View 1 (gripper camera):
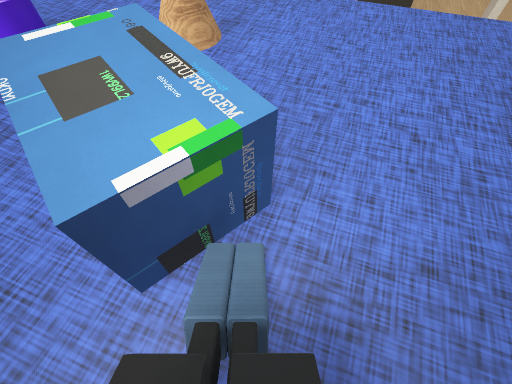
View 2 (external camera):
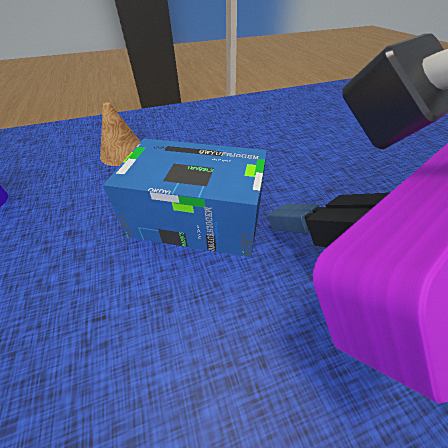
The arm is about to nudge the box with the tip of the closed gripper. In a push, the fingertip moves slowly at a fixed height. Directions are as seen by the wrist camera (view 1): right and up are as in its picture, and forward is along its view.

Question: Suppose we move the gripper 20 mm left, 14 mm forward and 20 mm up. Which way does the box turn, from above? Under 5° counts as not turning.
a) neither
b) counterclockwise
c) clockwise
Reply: a

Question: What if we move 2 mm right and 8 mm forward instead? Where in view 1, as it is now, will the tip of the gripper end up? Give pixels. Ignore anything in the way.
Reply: (241, 254)
